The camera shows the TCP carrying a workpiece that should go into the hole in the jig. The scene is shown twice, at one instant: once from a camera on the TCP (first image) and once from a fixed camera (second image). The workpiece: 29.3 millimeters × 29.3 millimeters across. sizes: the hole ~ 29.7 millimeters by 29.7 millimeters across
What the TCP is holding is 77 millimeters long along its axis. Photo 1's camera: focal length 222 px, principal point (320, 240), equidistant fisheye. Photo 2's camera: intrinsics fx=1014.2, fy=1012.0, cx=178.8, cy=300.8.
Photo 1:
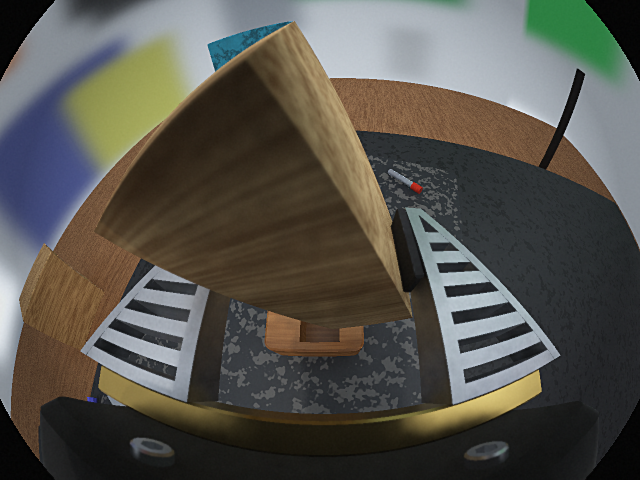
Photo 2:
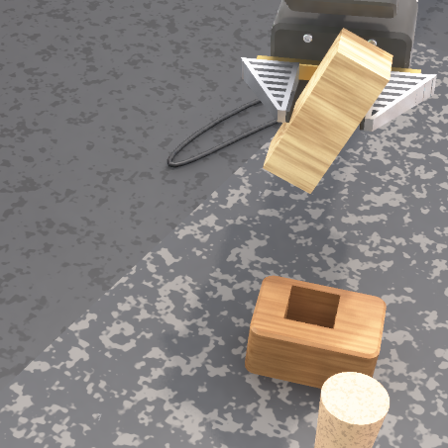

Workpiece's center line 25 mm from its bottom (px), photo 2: (313, 132)
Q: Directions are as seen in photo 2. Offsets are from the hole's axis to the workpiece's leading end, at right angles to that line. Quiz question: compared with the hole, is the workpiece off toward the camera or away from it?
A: Away from it
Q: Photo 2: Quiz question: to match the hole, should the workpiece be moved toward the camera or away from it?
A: Toward it
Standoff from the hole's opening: 90.0 mm
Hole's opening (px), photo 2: (312, 306)
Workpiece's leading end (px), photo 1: (367, 285)
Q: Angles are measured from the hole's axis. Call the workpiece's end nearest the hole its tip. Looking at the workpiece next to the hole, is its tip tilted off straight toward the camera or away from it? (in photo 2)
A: Its tip is tilted off toward the camera.
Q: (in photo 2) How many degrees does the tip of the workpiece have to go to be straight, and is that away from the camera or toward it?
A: 5°, away from the camera
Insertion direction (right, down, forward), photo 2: [-0.05, 0.71, 0.70]
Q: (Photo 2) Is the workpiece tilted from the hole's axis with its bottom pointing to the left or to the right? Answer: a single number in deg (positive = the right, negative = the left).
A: -21
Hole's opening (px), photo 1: (319, 323)
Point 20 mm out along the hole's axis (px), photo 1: (316, 316)
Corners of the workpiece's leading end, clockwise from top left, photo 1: (329, 258), (399, 241), (412, 317), (332, 329)
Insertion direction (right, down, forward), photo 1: [0.10, 0.58, 0.81]
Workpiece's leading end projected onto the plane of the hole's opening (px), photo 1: (355, 334)
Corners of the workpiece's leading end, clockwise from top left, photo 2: (270, 141), (316, 166), (310, 194), (262, 168)
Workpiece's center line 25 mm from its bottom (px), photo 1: (343, 261)
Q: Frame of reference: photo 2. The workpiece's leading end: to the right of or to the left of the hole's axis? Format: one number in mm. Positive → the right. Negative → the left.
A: -26.2
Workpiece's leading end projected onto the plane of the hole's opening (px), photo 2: (271, 287)
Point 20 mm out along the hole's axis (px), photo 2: (317, 282)
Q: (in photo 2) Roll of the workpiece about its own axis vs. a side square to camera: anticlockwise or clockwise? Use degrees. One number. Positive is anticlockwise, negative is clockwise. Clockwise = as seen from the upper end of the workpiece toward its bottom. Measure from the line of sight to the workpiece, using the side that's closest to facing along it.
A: 9
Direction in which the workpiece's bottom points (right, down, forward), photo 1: [0.45, 0.44, 0.78]
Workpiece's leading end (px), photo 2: (290, 167)
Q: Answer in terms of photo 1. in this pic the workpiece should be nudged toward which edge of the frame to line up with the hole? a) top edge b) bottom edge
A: a
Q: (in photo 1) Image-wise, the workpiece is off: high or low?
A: Low
